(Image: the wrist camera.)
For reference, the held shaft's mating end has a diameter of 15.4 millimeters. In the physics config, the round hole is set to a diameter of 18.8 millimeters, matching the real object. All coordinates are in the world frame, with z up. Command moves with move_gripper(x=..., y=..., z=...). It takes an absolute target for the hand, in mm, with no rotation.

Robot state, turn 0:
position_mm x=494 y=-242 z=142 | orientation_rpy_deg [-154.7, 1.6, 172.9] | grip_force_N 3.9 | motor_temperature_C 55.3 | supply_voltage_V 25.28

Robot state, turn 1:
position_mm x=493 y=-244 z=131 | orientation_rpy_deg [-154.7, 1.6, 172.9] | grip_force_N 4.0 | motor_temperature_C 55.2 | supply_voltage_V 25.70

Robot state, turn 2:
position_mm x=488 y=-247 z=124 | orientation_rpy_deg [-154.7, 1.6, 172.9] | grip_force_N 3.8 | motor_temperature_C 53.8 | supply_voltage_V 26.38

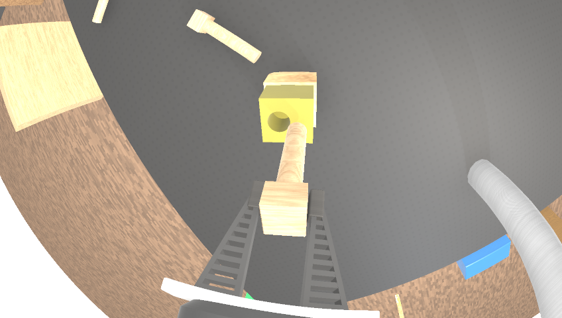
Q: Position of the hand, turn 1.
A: x=493 y=-244 z=131
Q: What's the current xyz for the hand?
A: x=488 y=-247 z=124
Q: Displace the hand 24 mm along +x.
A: move_gripper(x=512, y=-247, z=124)
